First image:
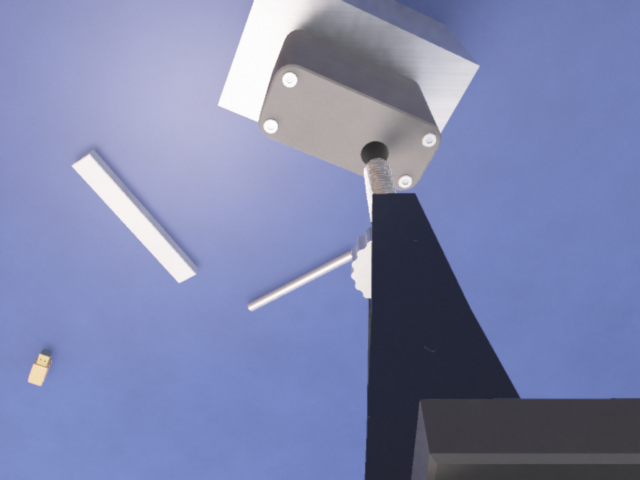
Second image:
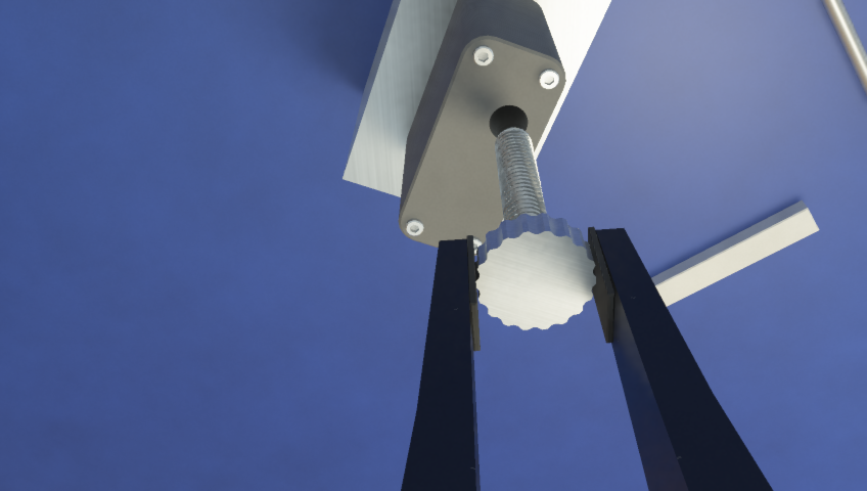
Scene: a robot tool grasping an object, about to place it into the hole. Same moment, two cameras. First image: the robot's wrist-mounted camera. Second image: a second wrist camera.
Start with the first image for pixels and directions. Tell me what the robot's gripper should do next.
It's lined up and straight, so push it straight in.
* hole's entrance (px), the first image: (374, 154)
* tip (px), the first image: (377, 169)
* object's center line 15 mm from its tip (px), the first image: (380, 188)
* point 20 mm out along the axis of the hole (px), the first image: (378, 176)
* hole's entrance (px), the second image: (508, 123)
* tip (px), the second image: (513, 143)
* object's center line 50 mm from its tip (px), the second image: (529, 244)
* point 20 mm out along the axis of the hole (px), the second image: (513, 154)
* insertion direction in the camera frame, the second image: [0.01, -0.54, 0.84]
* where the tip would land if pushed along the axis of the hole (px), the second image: (509, 123)
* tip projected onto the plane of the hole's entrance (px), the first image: (374, 154)
